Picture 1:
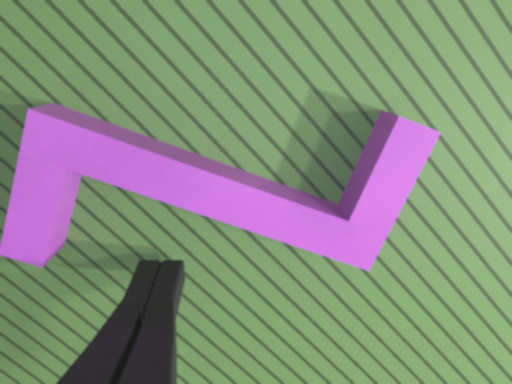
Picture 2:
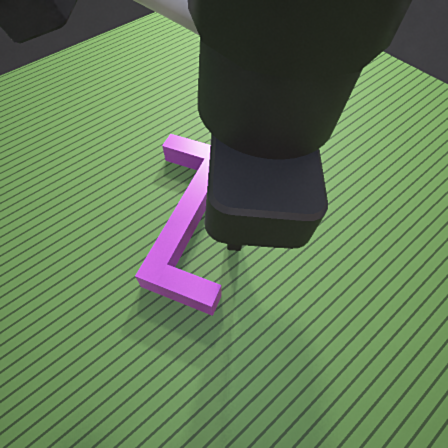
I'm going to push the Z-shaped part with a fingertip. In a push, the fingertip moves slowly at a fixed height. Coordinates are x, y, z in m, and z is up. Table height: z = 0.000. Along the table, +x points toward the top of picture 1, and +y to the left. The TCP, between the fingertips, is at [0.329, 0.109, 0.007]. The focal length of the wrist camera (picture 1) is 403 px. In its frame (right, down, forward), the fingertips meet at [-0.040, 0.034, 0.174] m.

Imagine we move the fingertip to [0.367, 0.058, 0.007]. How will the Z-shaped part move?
It slides, and turns counterclockwise by about 15° (seen from above).
